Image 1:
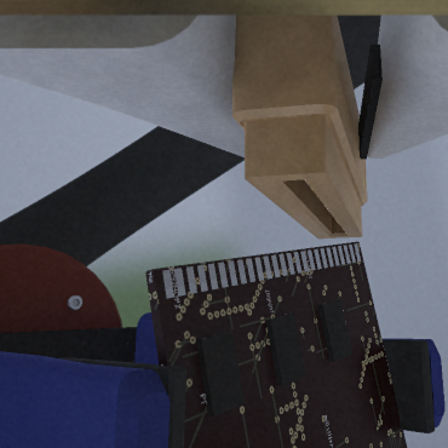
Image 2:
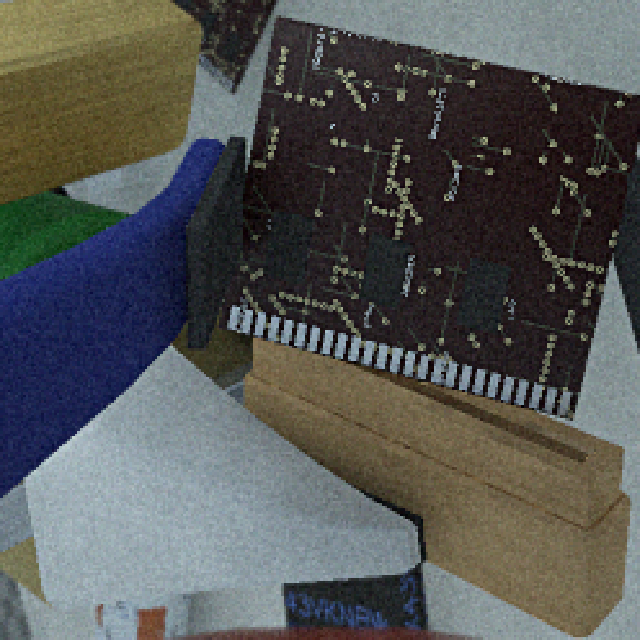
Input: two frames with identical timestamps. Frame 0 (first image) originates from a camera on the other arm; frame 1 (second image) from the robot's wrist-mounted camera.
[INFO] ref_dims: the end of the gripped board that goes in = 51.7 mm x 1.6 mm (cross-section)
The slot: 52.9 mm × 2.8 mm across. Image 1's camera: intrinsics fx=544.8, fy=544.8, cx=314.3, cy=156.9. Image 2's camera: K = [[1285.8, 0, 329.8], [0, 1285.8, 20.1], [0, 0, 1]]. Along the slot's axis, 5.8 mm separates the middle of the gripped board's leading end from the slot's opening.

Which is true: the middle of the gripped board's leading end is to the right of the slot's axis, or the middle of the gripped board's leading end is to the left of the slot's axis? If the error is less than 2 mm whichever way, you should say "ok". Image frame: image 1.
left
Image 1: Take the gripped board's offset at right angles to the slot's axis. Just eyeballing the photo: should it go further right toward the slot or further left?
It should go further right.
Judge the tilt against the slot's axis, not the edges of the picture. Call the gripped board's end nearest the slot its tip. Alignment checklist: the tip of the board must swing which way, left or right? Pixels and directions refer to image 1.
right
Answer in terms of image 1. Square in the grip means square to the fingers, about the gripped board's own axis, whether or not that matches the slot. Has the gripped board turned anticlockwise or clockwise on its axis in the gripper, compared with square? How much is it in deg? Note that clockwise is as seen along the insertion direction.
clockwise, 6 degrees
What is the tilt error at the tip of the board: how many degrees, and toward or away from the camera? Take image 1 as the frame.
3° toward the camera
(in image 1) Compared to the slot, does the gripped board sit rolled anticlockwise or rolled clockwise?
anticlockwise
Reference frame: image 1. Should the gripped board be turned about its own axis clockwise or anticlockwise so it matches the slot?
clockwise
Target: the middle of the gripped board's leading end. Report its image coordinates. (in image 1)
[276, 252]
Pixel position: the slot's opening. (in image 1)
[321, 216]
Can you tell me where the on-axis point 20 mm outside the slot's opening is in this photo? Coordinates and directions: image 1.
[324, 340]
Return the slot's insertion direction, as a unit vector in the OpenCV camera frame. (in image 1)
[-0.03, -0.96, 0.27]
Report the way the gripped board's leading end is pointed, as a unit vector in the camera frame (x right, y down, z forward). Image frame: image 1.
[-0.21, -0.95, 0.22]
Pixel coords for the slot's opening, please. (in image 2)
[424, 387]
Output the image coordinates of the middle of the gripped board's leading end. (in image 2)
[392, 371]
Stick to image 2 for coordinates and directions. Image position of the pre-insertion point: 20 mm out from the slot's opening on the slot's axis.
[429, 263]
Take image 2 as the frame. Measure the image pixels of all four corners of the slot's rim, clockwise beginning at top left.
[282, 333], [294, 326], [590, 450], [580, 460]
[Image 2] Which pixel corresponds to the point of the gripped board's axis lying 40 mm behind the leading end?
[449, 102]
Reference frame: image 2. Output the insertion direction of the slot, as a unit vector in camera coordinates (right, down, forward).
[-0.02, 0.97, 0.26]
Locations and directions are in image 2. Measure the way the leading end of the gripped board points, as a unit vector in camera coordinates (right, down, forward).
[-0.19, 0.97, 0.17]
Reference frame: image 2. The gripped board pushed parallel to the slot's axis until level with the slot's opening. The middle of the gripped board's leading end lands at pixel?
[391, 408]
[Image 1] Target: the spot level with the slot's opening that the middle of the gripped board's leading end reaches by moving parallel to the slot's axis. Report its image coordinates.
[276, 218]
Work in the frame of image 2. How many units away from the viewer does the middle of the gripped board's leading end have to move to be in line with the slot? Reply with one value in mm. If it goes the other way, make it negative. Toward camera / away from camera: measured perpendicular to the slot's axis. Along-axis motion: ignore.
6
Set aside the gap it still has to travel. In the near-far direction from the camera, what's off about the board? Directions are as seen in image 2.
It's too near the camera.
